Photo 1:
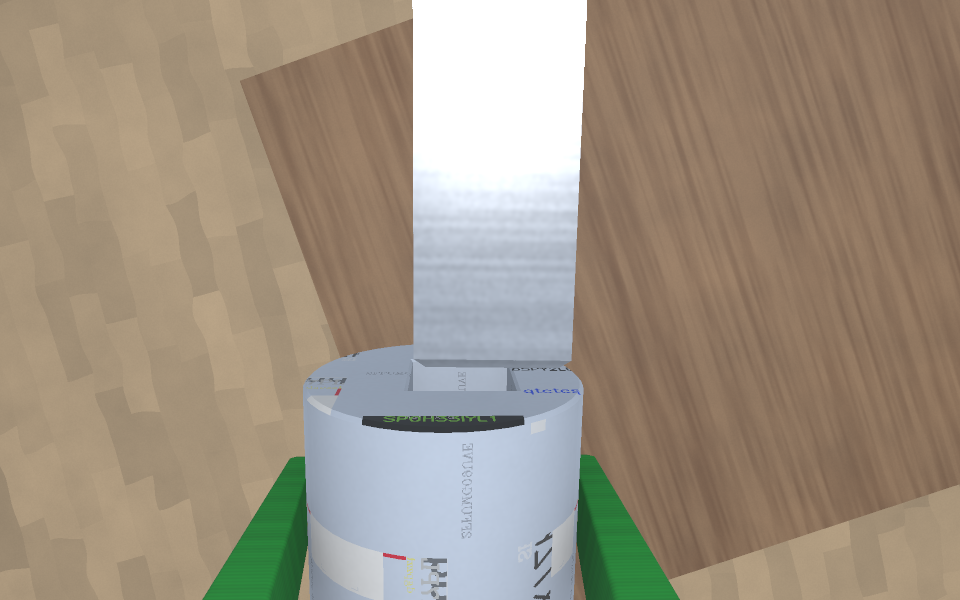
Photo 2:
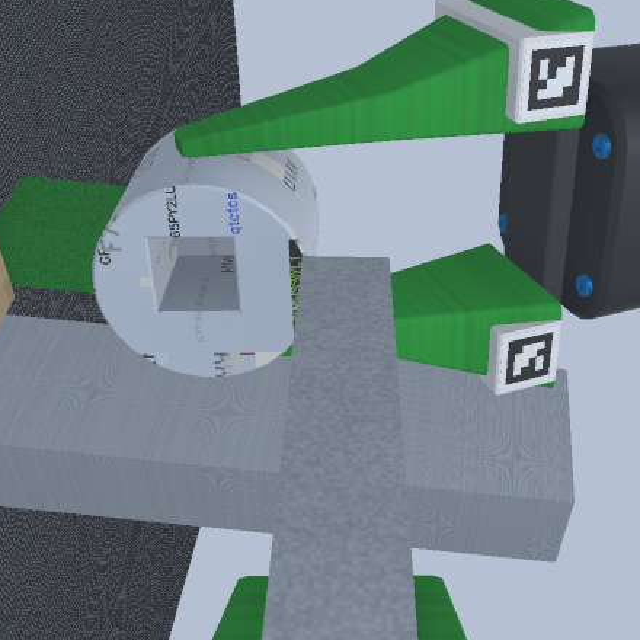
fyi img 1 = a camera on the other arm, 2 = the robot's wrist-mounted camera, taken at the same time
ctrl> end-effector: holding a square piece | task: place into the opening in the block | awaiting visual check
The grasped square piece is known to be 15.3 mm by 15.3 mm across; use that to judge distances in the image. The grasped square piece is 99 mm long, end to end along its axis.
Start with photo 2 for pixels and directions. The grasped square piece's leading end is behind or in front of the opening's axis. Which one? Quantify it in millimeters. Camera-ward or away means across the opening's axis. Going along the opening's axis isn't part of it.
in front, 8.1 mm
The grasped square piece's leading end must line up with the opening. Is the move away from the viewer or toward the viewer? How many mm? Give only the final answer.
away, 8.1 mm
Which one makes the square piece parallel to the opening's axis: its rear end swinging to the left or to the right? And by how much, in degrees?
0 deg
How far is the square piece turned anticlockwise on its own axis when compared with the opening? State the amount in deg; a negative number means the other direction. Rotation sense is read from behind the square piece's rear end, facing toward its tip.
-2
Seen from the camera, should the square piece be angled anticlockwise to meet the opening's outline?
Yes
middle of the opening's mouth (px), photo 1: (461, 373)
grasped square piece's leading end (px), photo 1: (489, 350)
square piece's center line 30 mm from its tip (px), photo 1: (495, 60)
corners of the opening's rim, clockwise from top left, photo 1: (412, 359), (507, 359), (517, 389), (407, 389)
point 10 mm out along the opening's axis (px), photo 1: (462, 310)
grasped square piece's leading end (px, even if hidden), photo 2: (345, 292)
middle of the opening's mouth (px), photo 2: (194, 276)
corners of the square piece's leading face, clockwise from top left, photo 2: (308, 259), (382, 260), (380, 324), (309, 323)
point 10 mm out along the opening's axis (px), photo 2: (186, 301)
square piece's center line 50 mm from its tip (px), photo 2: (342, 467)
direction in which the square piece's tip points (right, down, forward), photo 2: [-0.05, -0.51, 0.86]
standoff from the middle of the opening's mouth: 11.4 mm
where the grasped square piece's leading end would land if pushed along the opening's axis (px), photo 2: (345, 264)
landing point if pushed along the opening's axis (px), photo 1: (487, 449)
